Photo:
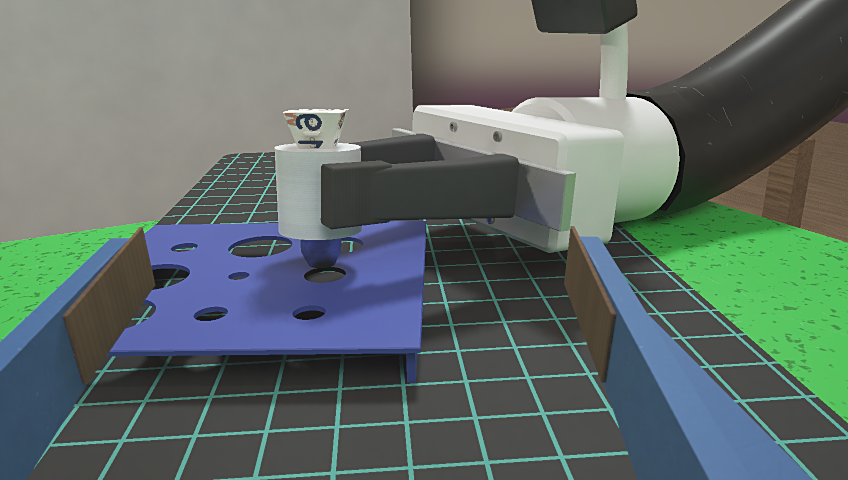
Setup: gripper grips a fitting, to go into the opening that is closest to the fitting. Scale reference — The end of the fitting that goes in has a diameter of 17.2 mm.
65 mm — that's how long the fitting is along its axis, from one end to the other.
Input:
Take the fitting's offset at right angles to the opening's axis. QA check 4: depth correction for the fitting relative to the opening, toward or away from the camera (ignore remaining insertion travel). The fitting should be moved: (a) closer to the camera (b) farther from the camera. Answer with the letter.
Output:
a
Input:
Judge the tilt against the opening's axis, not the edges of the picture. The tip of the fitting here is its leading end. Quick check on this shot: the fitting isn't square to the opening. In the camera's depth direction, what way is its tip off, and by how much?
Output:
Toward the camera, 4.7°
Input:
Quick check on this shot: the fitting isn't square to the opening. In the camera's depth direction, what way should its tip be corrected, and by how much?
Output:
Away from the camera, 4.7°
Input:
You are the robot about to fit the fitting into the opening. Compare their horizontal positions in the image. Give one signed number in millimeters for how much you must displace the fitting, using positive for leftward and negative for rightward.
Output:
-1 mm
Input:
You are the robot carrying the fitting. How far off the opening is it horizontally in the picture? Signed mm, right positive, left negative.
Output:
-1 mm
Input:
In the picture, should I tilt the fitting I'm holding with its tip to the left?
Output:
No
